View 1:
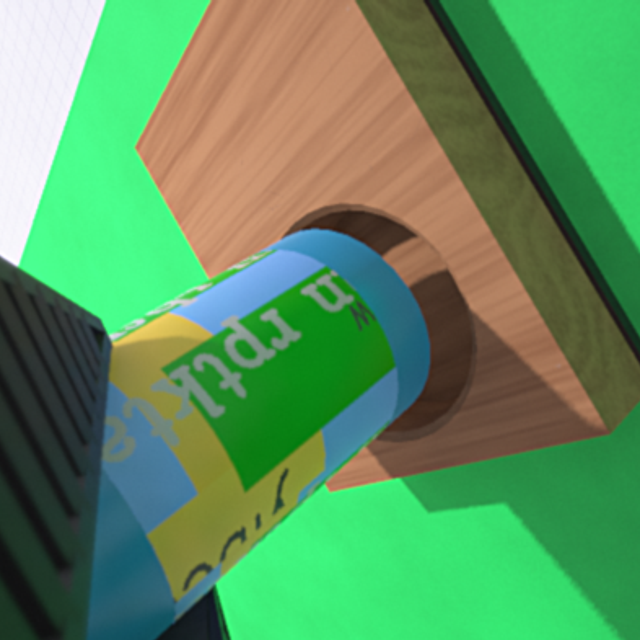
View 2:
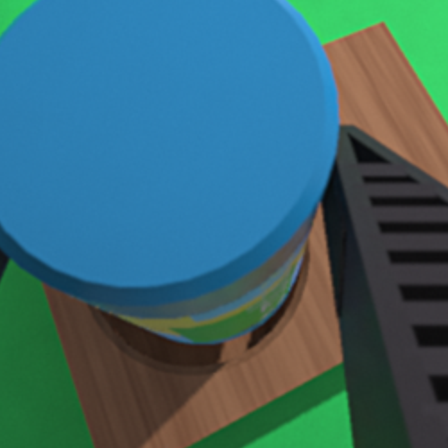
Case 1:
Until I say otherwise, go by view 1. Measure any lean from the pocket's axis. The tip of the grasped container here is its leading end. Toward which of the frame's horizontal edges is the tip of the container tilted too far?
Toward the top edge

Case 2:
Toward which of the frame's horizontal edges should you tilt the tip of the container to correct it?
Toward the bottom edge

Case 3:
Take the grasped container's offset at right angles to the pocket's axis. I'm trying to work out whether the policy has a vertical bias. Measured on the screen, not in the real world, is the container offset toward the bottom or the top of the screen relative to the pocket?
Top

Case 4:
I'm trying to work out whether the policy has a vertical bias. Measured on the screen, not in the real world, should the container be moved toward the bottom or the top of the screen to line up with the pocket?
Bottom

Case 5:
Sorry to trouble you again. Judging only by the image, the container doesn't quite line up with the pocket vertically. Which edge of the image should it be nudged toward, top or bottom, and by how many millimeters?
Bottom, 2.8 mm

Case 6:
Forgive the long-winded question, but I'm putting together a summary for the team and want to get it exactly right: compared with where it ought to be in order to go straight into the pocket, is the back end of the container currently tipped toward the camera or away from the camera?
Away

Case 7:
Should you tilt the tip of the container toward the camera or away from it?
away
